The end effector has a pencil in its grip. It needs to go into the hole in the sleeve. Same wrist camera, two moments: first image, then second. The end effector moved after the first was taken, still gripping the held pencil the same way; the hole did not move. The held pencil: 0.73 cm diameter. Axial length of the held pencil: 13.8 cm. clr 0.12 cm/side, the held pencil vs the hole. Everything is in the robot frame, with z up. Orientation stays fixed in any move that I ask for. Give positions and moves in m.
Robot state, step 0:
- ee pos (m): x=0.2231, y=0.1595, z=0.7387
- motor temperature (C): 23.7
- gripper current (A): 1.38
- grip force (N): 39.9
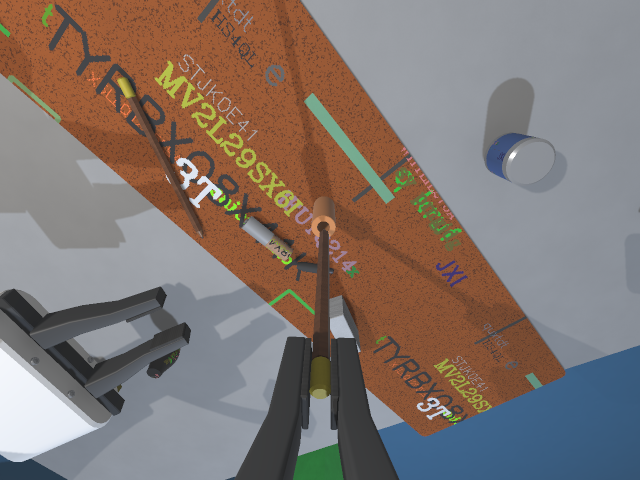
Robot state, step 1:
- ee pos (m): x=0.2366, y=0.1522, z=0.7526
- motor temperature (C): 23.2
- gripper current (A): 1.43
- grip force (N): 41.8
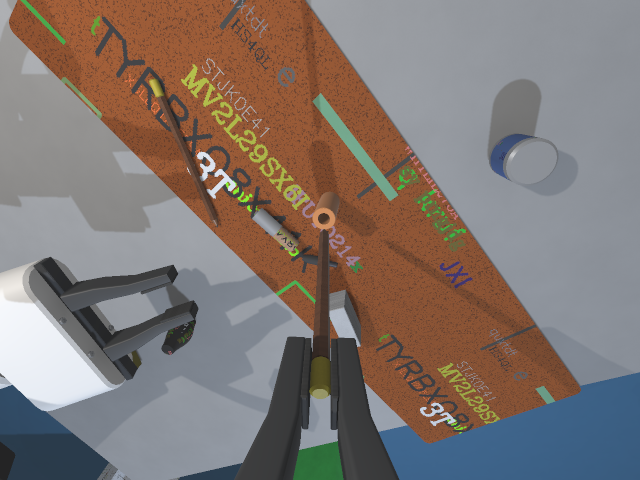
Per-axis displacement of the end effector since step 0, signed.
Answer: x=0.0135, y=-0.0073, z=0.0139
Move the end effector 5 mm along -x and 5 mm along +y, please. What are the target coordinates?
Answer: x=0.2316, y=0.1572, z=0.7526
